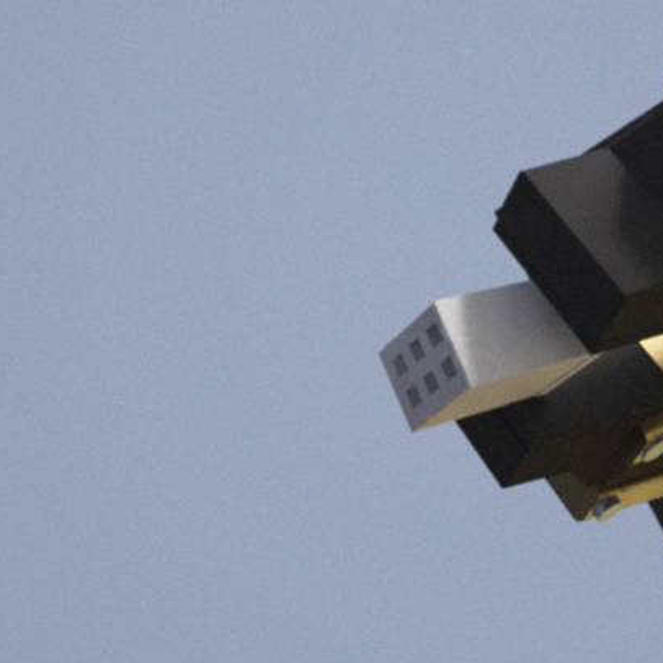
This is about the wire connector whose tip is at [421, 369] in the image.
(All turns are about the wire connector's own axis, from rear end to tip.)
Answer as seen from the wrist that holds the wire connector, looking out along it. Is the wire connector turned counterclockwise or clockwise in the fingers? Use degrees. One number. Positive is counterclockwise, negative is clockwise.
+17

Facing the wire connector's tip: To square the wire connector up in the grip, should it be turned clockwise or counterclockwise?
counterclockwise
